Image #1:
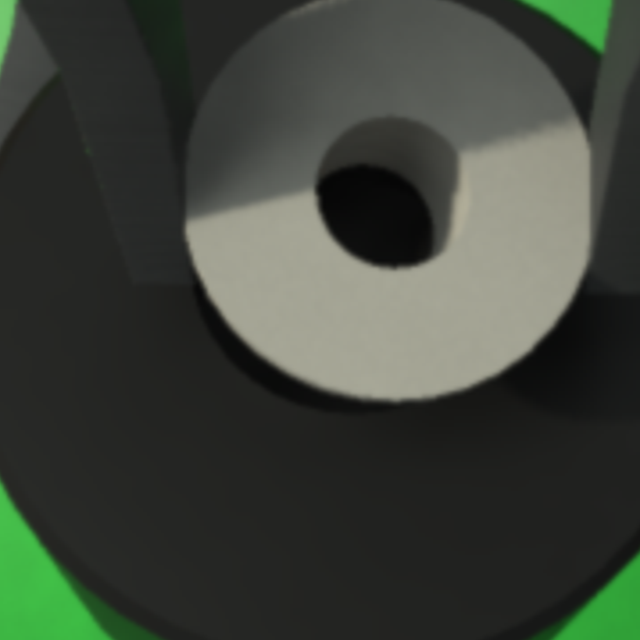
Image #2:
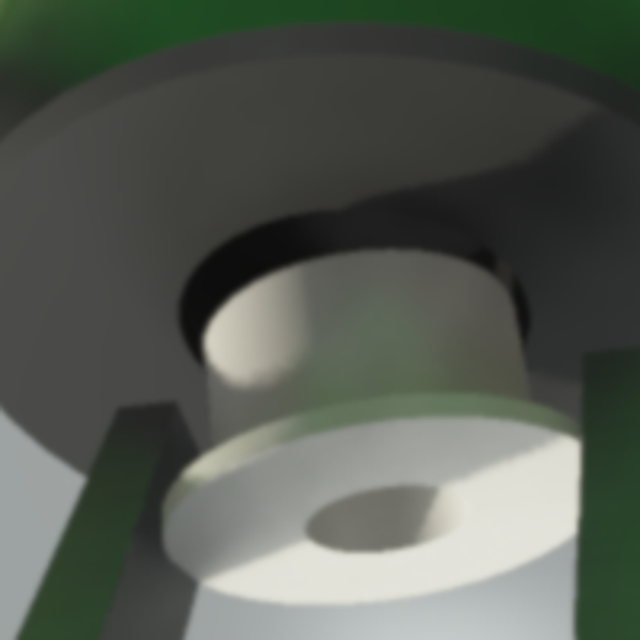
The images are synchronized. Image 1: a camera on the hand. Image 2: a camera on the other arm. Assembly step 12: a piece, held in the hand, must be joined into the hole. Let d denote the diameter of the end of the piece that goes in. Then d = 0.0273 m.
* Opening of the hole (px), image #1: (351, 259)
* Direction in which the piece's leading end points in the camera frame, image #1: [-0.15, 0.09, 0.99]
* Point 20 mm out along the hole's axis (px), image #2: (349, 517)

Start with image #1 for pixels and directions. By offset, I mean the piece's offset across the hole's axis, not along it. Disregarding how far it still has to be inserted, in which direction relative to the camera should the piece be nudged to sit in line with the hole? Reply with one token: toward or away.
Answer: toward

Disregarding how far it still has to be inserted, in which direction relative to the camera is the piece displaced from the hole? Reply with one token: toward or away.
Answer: away
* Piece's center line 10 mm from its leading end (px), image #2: (375, 436)
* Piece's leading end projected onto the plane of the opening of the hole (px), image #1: (364, 242)

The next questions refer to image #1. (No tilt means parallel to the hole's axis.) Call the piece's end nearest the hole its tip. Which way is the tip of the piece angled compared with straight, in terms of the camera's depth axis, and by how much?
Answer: Away from the camera, 9°

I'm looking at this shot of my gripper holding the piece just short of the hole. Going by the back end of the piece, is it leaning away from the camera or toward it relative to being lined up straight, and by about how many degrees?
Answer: Toward the camera, 9°
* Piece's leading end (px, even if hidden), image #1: (365, 232)
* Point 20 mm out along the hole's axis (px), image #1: (359, 182)
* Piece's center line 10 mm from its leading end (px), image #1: (380, 211)
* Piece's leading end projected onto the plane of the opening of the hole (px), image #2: (360, 311)
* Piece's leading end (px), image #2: (360, 336)
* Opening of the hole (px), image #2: (354, 325)

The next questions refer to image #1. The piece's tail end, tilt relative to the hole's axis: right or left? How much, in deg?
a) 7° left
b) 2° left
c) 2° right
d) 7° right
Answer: d

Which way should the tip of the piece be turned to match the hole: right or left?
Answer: Right

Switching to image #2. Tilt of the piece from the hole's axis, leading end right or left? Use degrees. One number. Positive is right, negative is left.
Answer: -8

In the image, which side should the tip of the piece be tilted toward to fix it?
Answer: Right

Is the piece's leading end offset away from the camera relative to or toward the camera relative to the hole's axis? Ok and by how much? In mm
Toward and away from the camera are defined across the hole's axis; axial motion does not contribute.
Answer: 2 mm toward

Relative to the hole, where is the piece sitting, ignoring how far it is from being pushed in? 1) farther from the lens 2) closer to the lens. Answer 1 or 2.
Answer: 2
